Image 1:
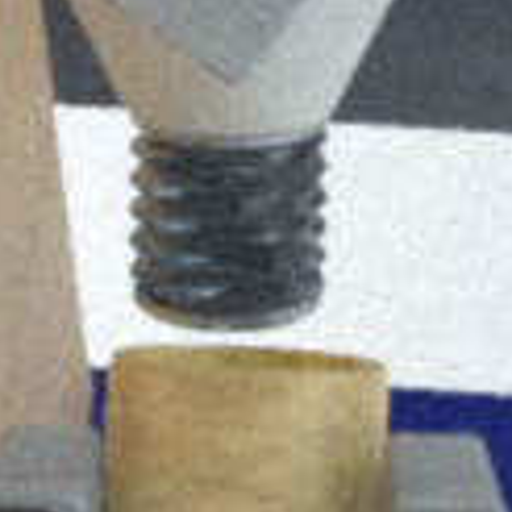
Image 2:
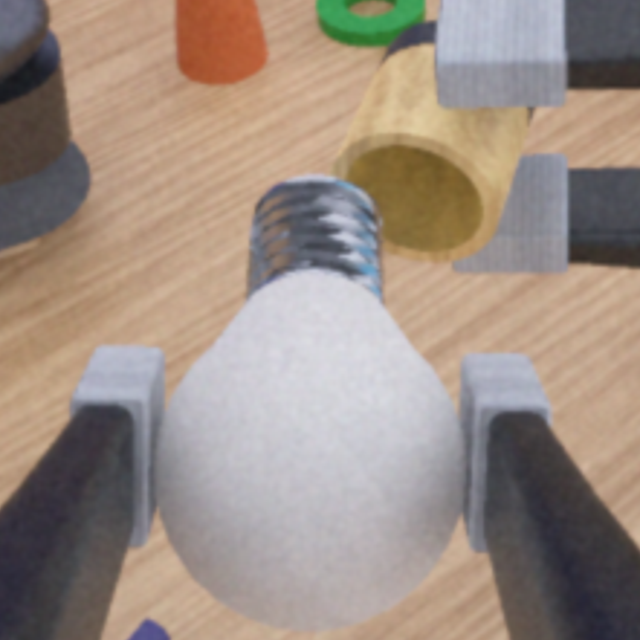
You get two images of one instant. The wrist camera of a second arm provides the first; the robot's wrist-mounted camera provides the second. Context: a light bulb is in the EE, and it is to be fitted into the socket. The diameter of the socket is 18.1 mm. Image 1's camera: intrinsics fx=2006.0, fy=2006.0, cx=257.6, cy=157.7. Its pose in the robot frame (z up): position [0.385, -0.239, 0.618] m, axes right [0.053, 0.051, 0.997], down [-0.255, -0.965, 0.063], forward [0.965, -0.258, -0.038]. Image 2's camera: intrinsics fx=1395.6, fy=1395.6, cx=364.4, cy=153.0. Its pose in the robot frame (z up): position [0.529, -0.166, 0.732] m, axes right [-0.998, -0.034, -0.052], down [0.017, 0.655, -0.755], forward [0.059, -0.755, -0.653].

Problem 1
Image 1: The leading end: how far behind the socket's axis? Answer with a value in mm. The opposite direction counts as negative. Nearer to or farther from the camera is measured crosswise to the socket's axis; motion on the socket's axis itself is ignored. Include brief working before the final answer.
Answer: Image 1: leading end at (227, 299), socket at (249, 357)
Image 2: leading end at (316, 219), socket at (413, 200)
Let g be the gap along the axis, d the offset away from image 1's camera, and s the offset to the right in image 1
s ≈ -2.1 mm
In image 1 it looks 4.8 mm out along the axis: 0.99 g + 0.1 d = 4.8
In image 2 it looks -10.5 mm across the axis (right is positive): -0.94 d - 0.34 s = -10.5
Solving: g = 3.6 mm, d = 11.9 mm
So: 11.9
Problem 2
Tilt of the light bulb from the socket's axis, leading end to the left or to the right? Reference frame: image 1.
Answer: right
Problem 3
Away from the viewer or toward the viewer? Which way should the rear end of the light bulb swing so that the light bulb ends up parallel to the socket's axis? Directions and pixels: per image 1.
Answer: away
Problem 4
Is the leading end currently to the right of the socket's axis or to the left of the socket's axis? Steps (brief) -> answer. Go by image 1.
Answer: Leading end at (227, 299), socket at (249, 357)
Gap along the axis ≈ 3.6 mm
Pushed straight in, it lands at (224, 342)
Its miss has a component of 25.2 px to the left
Scale that way ≈ 12.19 px/mm
Offset = 25.2 / 12.19 = 2.1 mm
So: left
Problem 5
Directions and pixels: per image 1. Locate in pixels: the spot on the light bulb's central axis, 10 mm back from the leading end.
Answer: (228, 187)
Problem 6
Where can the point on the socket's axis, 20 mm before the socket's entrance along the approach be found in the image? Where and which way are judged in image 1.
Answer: (262, 105)
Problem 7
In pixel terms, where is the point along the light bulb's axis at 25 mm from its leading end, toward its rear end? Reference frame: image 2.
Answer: (313, 376)
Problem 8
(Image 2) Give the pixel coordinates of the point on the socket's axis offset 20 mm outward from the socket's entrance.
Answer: (367, 316)
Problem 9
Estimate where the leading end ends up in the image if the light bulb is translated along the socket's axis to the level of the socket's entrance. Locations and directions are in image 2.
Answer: (325, 199)
